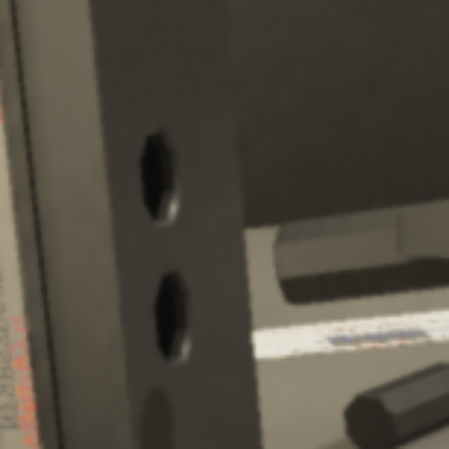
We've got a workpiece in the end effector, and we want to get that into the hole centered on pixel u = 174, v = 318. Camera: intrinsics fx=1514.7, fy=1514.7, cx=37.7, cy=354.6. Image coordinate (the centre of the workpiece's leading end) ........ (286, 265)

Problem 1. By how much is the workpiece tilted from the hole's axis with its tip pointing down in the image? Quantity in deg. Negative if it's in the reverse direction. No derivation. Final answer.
5

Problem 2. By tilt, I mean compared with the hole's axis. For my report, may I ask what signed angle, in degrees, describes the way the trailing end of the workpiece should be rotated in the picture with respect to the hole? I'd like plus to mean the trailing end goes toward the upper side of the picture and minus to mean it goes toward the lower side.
-5°

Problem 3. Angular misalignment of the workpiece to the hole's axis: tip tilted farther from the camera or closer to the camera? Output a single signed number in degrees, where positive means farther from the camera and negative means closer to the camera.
-1

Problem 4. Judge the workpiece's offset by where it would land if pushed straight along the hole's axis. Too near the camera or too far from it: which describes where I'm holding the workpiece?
Too near the camera.

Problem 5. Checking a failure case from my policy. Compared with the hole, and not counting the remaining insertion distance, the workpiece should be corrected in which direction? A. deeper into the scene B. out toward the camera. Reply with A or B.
A

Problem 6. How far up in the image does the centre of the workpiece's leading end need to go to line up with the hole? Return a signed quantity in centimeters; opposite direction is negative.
-0.87

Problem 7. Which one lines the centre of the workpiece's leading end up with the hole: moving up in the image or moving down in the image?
Down

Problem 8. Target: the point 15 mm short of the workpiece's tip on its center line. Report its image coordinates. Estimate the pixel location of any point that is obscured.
(371, 254)

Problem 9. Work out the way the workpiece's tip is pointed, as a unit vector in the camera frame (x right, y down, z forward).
[-0.89, 0.10, 0.45]

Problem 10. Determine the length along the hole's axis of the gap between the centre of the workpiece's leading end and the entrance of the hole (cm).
2.43 cm

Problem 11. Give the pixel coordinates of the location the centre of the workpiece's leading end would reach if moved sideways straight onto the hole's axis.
(300, 314)

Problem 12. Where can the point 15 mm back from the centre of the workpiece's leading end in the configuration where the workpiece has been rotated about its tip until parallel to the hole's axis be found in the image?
(371, 261)

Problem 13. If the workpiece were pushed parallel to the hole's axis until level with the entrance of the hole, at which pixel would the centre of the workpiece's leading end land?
(157, 271)
